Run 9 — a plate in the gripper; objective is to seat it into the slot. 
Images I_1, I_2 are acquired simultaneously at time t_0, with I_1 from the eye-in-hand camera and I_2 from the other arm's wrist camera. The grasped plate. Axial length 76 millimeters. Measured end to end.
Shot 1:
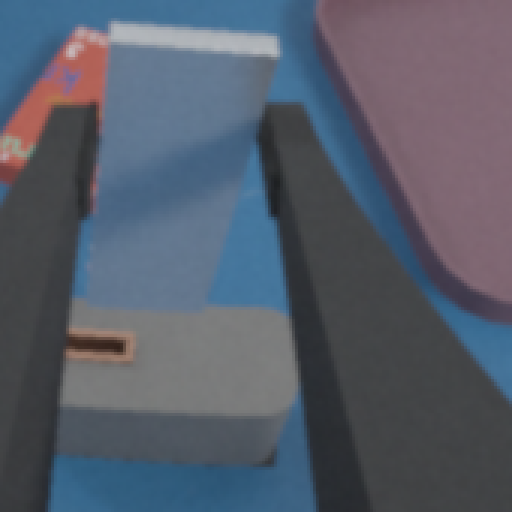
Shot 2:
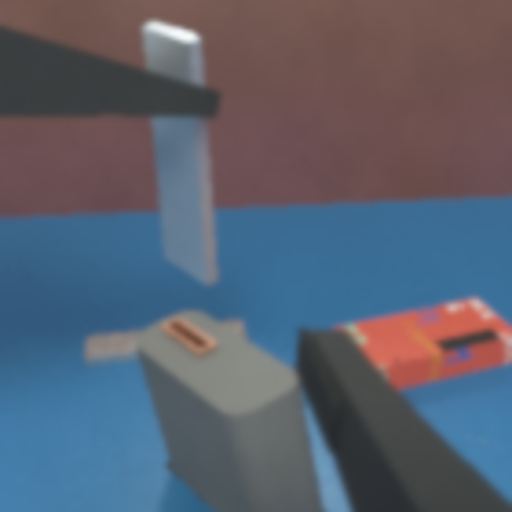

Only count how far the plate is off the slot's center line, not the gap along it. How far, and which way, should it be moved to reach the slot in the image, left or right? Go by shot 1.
16.5 mm left

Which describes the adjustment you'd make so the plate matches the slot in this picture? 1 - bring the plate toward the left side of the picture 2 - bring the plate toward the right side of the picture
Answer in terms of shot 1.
1

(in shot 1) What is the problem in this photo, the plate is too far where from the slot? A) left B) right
B

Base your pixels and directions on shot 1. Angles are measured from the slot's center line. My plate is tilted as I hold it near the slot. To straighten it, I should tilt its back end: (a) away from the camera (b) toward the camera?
b

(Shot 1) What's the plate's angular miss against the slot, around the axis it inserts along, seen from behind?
4 degrees counterclockwise

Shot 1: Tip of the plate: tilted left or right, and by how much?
Left by 8°

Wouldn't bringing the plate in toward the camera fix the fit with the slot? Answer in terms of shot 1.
No

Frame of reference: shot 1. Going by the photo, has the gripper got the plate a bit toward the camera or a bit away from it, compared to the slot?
A bit toward the camera, 5.9 mm.
